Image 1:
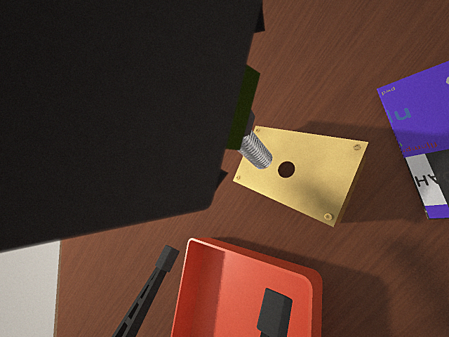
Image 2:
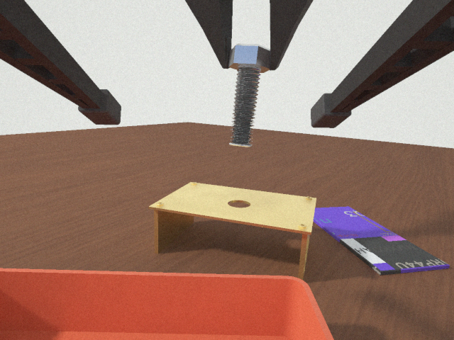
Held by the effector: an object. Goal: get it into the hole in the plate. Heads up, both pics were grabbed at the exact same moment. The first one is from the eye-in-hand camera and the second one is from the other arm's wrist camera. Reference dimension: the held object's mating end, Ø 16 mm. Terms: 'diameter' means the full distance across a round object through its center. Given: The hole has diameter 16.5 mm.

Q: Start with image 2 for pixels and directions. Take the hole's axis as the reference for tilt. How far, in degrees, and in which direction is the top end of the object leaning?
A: 4° to the right

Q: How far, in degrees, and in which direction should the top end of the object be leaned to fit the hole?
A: 4° to the left

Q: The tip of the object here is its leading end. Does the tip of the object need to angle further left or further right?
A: Further right

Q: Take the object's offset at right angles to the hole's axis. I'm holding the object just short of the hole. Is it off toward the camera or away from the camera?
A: It's off toward the camera.

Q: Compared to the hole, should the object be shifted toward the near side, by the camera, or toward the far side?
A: Toward the far side, 4.0 mm.

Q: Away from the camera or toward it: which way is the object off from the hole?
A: toward

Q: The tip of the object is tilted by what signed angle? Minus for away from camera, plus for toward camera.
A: +7°

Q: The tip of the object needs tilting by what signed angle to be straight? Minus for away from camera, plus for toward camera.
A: -7°

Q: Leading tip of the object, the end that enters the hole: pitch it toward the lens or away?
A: Away

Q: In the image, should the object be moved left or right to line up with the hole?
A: Right

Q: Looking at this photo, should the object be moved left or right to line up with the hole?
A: It should be moved right.

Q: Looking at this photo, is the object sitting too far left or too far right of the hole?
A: It's sitting too far left.
